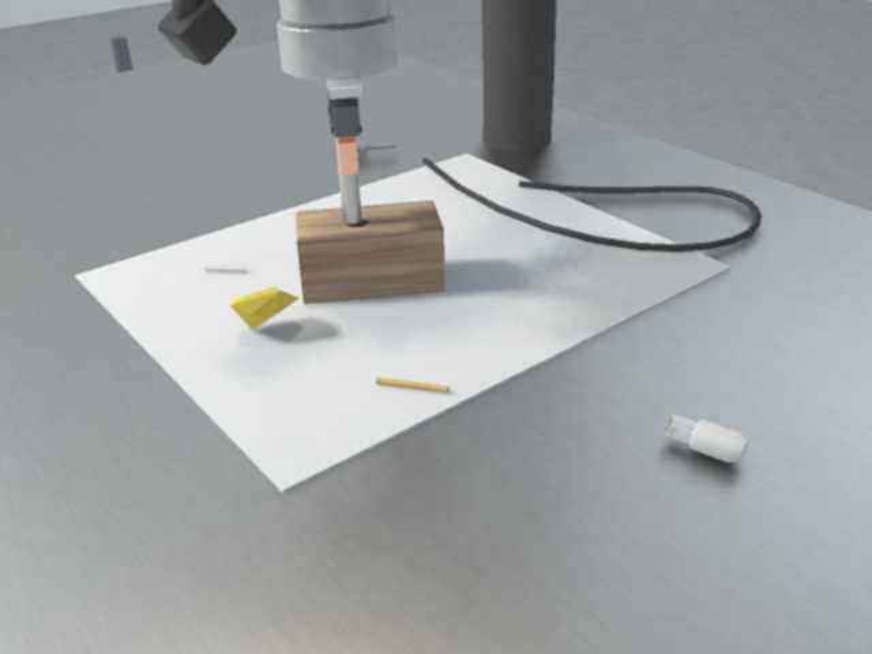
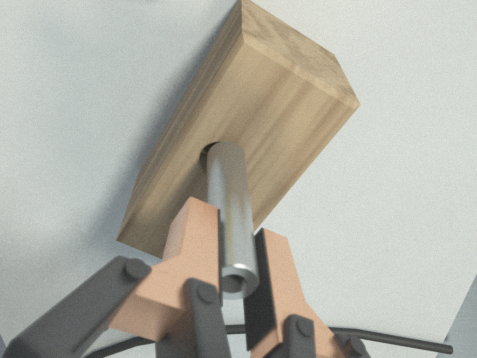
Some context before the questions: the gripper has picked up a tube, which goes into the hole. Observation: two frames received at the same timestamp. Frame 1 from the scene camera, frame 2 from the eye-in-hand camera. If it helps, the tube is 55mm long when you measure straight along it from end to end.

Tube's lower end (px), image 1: (352, 219)
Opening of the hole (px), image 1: (357, 222)
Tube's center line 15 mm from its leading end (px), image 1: (350, 198)
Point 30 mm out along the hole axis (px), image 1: (355, 181)
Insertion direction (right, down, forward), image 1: [0.02, 0.85, 0.53]
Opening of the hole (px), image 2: (218, 160)
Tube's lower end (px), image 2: (226, 157)
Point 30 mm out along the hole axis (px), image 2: (214, 215)
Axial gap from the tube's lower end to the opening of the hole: 2.2 mm
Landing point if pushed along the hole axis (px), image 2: (226, 154)
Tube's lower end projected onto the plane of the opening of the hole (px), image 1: (352, 222)

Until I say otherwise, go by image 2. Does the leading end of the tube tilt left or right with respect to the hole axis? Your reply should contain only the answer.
Left

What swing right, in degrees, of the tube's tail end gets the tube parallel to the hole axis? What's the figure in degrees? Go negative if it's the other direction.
-3

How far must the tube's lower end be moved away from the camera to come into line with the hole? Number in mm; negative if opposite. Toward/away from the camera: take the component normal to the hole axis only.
2.7

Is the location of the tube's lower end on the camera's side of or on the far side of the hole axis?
Camera's side

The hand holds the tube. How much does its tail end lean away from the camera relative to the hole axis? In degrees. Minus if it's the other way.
1
